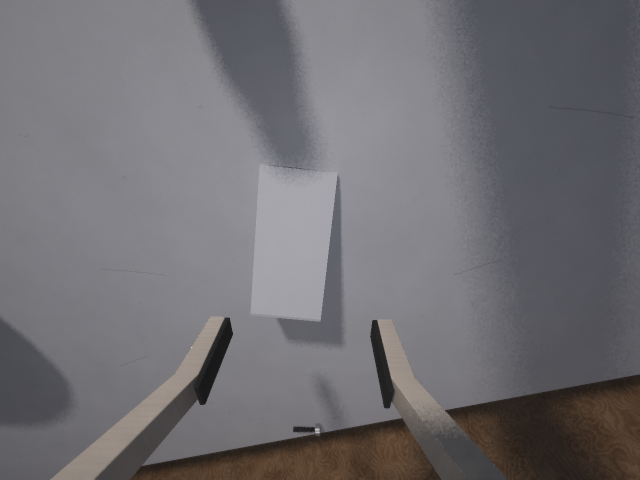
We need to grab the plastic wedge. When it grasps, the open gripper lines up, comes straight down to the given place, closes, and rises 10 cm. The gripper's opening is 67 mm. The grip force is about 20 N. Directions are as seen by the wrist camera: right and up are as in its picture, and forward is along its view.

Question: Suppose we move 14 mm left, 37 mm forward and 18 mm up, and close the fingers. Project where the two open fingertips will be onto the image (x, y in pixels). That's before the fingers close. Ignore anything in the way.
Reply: [230, 276] and [337, 278]

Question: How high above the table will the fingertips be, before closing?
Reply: 34 mm

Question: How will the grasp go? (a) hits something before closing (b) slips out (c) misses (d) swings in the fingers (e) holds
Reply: c

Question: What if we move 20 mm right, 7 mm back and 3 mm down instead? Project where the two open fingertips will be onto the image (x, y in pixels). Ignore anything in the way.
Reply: [270, 337] and [418, 340]

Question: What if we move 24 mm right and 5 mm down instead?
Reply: [282, 335] and [421, 337]

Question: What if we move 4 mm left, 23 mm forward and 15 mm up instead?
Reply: [238, 286] and [356, 287]

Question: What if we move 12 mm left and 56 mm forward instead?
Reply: [242, 299] and [338, 300]

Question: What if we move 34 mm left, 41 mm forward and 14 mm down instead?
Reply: [200, 326] and [304, 328]

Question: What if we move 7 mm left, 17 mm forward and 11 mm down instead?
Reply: [228, 336] and [351, 338]

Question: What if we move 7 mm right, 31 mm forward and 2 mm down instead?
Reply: [260, 312] and [372, 314]
